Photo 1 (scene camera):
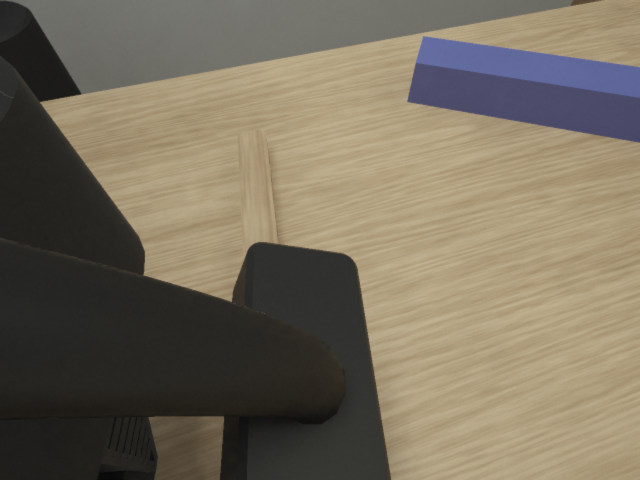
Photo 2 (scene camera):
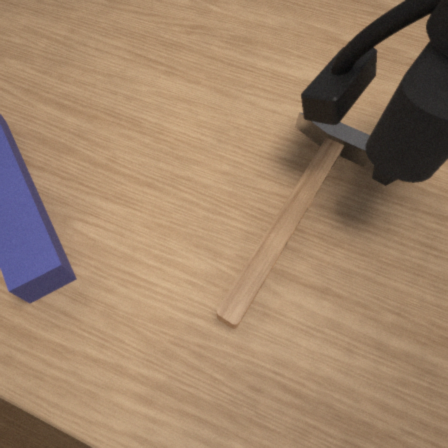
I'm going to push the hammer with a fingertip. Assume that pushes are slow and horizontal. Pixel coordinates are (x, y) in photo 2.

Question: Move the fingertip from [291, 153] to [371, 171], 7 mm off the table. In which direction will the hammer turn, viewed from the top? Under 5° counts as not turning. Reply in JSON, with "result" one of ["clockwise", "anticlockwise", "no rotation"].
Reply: {"result": "anticlockwise"}
